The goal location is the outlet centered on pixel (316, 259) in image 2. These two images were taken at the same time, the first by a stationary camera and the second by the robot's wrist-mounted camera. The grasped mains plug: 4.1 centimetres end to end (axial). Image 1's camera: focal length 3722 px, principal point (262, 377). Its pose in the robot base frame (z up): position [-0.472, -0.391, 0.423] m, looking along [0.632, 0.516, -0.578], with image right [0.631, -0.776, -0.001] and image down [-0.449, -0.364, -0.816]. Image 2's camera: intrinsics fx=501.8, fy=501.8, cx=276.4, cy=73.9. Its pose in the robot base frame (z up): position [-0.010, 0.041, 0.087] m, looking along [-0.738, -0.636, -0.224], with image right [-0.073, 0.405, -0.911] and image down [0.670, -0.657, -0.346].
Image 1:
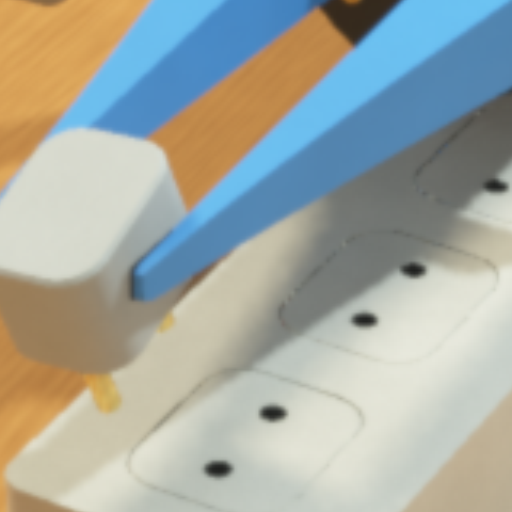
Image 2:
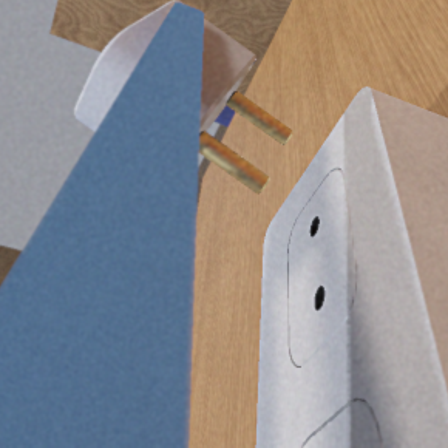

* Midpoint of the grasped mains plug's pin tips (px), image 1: (137, 364)
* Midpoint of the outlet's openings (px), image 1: (245, 440)
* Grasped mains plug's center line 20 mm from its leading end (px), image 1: (104, 287)
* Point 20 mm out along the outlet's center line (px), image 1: (245, 347)
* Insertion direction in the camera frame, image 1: [0.00, 0.82, 0.58]
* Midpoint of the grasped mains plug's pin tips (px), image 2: (277, 160)
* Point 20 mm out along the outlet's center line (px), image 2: (236, 236)
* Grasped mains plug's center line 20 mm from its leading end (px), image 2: (205, 109)
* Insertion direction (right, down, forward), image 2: [0.91, 0.35, 0.22]
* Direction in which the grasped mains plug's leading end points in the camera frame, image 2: [0.81, 0.58, 0.01]
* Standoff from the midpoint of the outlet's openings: 17 mm
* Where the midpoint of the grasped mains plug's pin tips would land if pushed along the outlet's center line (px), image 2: (344, 183)
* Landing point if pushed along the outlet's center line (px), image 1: (139, 444)
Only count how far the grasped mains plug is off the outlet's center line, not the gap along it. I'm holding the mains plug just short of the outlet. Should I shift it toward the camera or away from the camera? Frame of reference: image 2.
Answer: I should shift it away from the camera.
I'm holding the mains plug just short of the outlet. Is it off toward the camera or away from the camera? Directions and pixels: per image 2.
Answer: It's off toward the camera.
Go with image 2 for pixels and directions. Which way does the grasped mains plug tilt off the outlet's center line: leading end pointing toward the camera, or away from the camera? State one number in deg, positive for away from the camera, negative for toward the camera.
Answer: -8
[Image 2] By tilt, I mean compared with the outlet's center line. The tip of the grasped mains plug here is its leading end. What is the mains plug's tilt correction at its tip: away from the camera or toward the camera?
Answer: The tip needs 8° away from the camera.
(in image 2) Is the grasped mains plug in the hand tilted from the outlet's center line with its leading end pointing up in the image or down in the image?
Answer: Down
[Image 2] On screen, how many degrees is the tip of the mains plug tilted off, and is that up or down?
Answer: 17°, down
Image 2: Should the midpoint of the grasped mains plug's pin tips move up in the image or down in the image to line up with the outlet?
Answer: Down
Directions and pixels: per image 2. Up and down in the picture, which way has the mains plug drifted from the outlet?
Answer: Up
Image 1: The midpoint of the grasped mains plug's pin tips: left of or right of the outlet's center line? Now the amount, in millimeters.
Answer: Left, 19 mm
